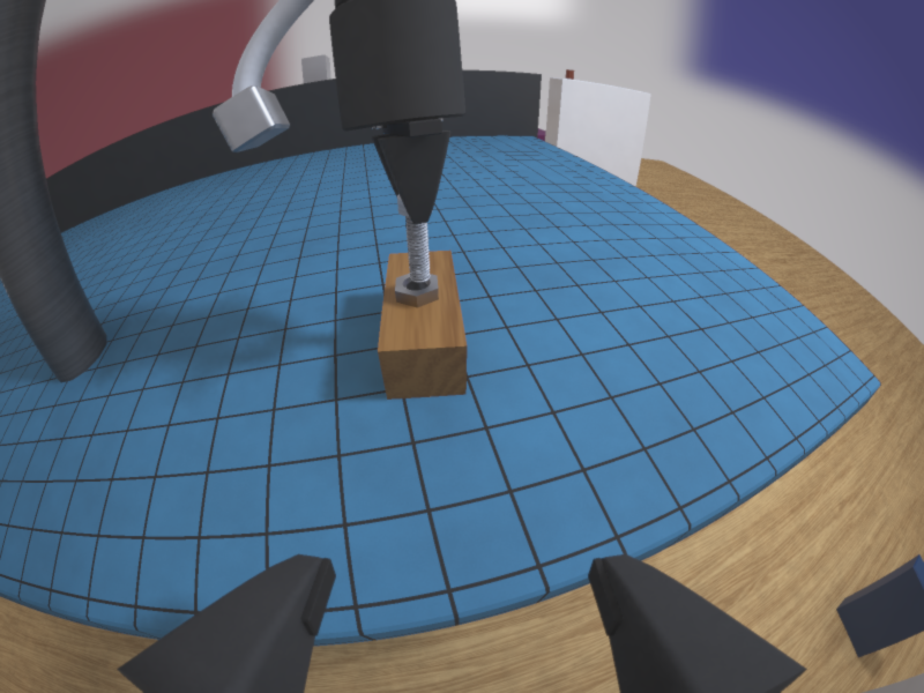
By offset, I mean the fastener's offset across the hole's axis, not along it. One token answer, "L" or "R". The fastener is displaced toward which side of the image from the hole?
R
